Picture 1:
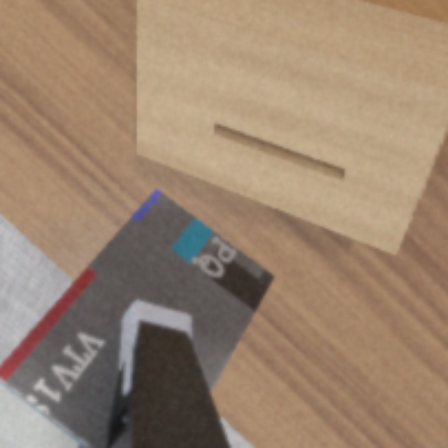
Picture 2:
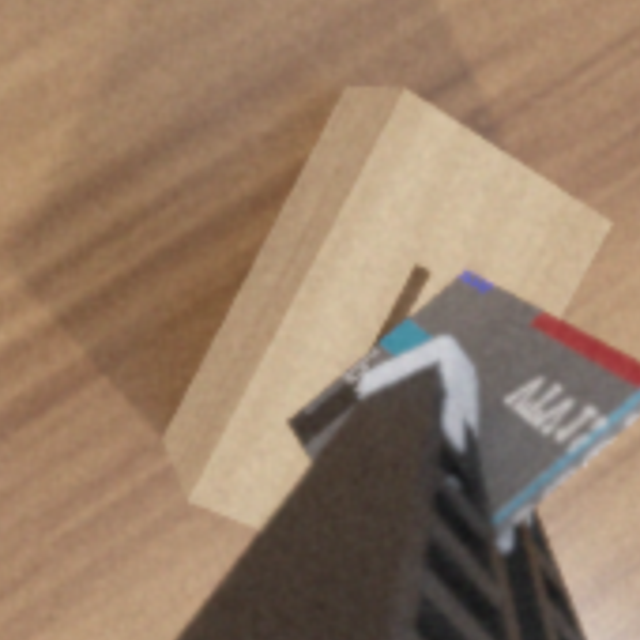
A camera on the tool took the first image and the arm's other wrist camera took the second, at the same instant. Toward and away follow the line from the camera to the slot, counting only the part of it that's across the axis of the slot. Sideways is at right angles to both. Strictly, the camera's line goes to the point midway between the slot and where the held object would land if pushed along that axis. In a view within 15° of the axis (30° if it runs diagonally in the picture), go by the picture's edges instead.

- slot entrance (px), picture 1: (276, 150)
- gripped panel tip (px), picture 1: (214, 234)
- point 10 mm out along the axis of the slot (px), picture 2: (394, 374)
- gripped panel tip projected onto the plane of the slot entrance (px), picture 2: (334, 314)
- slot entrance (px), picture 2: (375, 358)
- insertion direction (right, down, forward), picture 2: [-0.37, -0.29, 0.88]
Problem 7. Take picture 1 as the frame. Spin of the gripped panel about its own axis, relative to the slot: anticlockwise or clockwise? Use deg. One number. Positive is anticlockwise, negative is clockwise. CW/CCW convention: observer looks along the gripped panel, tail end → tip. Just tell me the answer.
-22
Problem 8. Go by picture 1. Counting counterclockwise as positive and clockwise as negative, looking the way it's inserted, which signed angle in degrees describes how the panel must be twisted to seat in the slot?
22°
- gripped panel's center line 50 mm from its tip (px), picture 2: (517, 477)
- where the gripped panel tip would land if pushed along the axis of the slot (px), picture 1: (258, 178)
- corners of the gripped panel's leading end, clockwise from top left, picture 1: (156, 187), (275, 275), (270, 280), (153, 193)
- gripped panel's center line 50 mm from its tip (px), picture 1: (86, 413)
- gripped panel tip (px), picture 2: (381, 350)
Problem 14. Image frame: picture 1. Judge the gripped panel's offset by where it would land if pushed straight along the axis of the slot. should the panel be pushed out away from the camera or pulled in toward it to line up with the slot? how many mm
pulled in toward the camera, 10 mm
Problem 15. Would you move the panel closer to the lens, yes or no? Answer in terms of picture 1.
Yes
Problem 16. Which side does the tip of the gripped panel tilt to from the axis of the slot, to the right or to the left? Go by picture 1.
left
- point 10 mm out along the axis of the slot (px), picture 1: (259, 172)
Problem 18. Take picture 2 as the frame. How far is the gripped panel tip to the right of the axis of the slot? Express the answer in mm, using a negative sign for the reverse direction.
-7
